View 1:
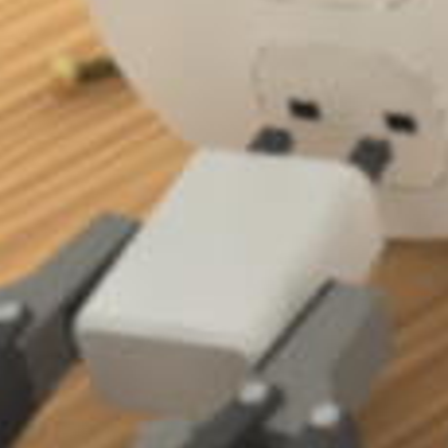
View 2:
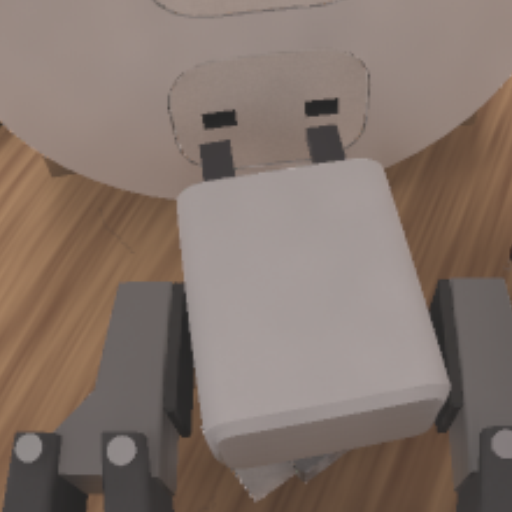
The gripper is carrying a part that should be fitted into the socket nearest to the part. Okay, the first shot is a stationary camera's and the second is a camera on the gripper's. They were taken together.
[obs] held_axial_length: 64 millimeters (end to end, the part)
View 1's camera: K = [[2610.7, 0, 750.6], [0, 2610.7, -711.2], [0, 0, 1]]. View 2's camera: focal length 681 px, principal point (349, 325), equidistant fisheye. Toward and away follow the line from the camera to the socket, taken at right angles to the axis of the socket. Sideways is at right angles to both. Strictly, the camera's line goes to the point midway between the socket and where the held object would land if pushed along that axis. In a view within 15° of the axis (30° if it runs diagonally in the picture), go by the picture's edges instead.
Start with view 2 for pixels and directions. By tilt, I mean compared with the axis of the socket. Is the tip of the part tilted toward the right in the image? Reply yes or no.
no

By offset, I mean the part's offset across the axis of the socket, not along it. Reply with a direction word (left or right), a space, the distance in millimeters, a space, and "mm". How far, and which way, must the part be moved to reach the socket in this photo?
right 1 mm

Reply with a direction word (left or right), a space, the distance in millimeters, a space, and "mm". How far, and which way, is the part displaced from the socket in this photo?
left 1 mm

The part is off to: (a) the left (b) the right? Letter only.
a
